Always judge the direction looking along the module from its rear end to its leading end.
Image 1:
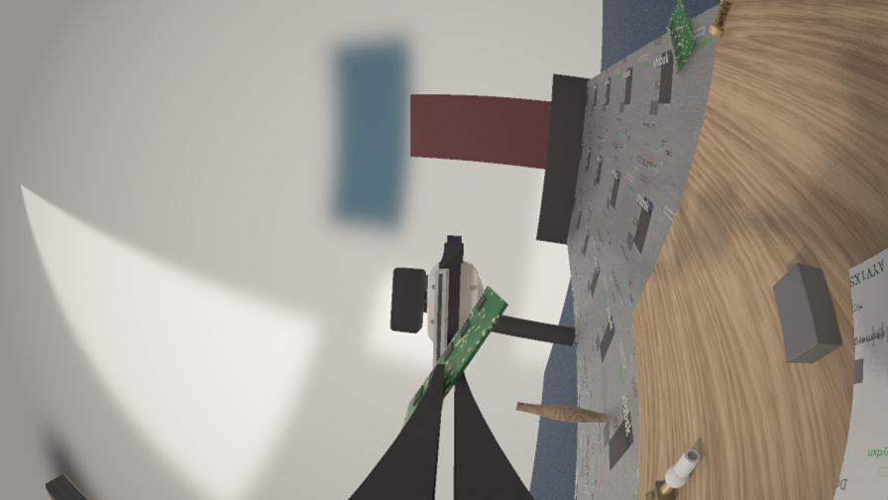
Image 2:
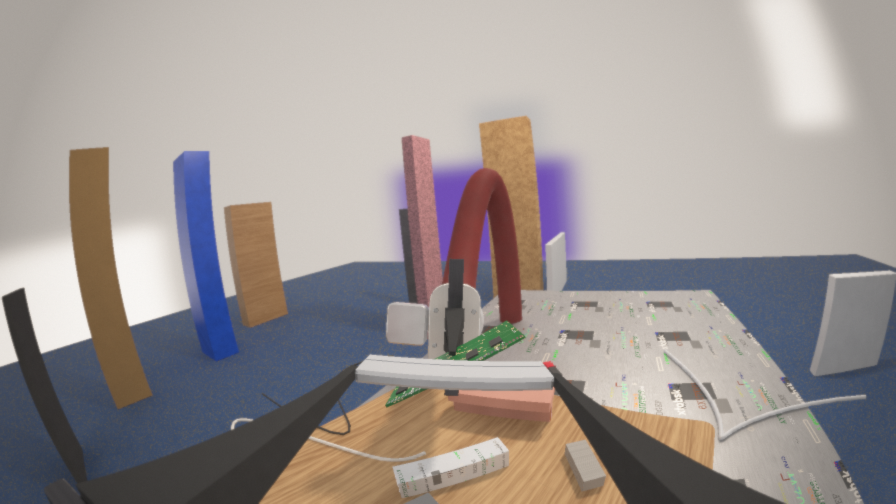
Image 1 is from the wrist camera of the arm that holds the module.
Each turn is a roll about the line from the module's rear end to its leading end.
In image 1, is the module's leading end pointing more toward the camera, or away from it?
away
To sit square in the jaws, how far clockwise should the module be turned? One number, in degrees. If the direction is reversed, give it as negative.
-30.5
